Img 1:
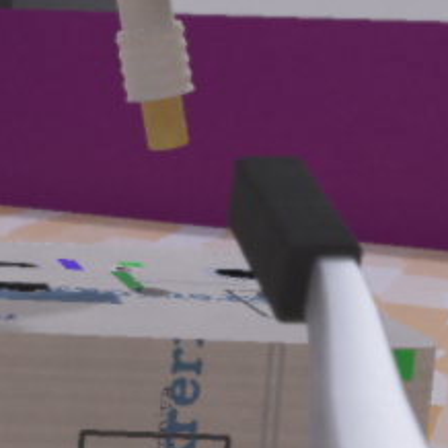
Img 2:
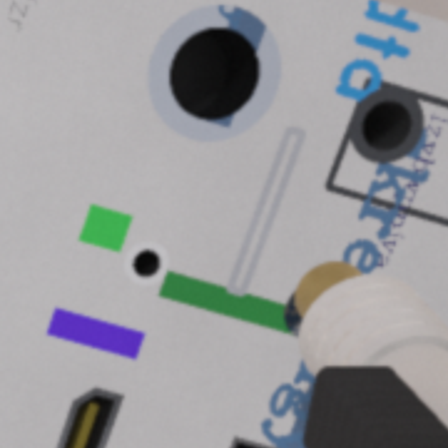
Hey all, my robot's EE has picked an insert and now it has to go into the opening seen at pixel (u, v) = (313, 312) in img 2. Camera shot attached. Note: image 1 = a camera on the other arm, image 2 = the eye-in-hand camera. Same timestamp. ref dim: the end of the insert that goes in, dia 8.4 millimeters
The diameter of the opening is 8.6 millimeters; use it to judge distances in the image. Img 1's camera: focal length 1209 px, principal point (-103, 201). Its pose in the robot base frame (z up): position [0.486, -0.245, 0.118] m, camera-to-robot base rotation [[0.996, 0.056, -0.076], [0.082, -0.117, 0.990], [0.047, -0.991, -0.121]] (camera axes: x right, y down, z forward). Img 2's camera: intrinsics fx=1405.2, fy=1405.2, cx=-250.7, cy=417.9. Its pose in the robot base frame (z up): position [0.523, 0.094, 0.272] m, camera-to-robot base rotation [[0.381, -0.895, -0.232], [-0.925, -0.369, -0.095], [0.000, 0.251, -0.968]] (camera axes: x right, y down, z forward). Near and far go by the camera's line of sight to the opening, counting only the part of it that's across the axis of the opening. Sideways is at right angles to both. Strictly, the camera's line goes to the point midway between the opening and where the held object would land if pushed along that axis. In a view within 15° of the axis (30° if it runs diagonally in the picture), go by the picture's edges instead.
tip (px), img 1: (168, 145)
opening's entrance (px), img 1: (150, 291)
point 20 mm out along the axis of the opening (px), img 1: (157, 195)
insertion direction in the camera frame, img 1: [-0.05, 0.99, 0.12]
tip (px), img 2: (328, 291)
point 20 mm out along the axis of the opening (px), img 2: (373, 339)
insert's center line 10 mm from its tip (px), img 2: (357, 326)
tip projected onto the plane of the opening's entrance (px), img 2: (246, 257)
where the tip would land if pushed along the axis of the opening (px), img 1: (158, 281)

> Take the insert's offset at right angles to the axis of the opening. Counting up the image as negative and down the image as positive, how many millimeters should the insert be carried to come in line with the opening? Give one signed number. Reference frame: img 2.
+3.2 mm

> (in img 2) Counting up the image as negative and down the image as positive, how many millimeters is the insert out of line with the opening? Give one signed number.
-3.2 mm

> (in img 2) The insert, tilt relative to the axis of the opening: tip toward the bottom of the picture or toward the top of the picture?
up

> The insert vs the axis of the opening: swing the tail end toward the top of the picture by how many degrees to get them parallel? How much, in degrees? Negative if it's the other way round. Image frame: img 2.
14

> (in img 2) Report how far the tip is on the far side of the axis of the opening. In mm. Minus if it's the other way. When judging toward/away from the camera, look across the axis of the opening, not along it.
-12.7

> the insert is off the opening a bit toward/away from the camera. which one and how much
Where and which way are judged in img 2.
toward, 12.7 mm

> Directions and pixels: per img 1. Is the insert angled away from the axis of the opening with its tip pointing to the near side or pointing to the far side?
far side

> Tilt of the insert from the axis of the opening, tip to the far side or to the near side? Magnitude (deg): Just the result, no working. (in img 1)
7 degrees to the far side
